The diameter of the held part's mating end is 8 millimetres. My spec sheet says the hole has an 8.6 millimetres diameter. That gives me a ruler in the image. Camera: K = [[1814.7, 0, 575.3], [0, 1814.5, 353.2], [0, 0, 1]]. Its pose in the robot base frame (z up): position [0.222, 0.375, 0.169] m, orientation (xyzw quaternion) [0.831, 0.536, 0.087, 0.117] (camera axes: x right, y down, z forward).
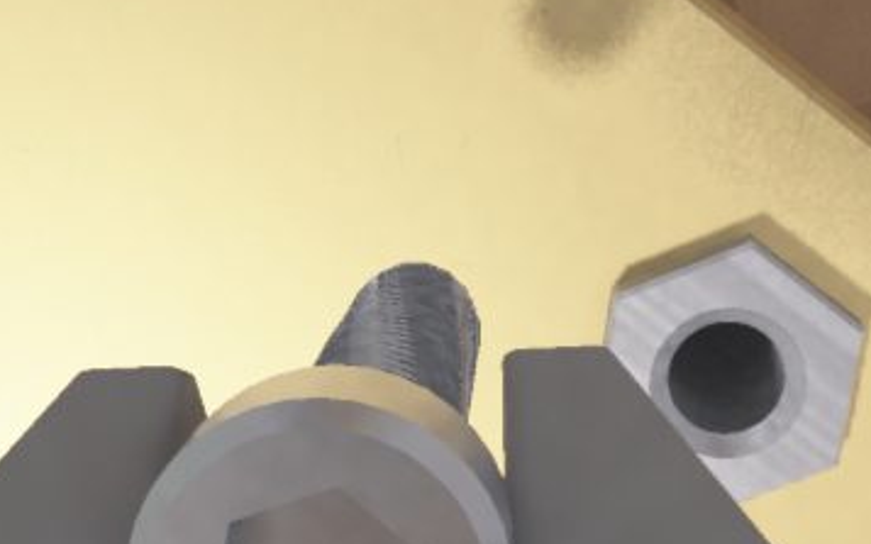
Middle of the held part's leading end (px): [415, 326]
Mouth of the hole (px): [728, 384]
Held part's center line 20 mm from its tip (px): [390, 394]
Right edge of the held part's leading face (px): [479, 321]
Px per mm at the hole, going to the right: 14.0
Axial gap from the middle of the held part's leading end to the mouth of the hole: 1.98 cm
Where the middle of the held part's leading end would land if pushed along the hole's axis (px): [433, 249]
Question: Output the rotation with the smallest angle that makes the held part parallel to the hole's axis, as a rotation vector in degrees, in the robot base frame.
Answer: [3, 6, 0]
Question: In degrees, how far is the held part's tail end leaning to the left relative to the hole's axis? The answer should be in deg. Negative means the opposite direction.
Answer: -1
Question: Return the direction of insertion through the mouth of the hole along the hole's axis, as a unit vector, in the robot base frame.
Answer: [0.00, 0.00, -1.00]
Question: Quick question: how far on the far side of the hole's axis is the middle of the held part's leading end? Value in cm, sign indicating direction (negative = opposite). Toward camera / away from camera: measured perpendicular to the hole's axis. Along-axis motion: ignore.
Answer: -1.17
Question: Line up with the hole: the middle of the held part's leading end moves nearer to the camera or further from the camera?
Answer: Further
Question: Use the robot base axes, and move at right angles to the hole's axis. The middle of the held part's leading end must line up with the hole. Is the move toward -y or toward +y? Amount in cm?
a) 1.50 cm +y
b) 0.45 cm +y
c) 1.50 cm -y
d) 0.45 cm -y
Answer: a
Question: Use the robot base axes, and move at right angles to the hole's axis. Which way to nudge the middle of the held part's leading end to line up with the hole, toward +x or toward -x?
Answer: +x
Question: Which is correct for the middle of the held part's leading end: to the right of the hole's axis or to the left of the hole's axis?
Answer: Left
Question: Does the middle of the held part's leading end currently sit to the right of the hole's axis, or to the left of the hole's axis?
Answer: Left
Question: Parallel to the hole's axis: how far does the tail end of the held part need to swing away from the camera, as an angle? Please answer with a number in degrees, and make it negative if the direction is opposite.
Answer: 6
